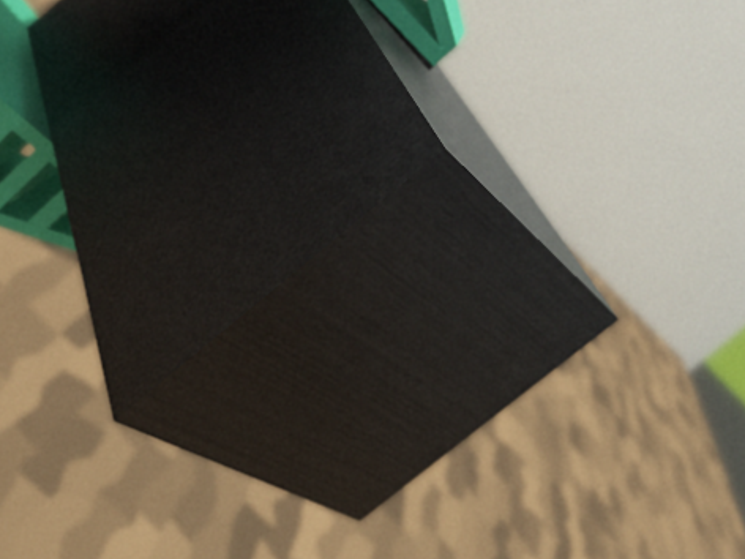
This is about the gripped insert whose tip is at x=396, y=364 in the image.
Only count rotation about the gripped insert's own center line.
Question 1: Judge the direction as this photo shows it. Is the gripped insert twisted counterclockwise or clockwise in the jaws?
clockwise
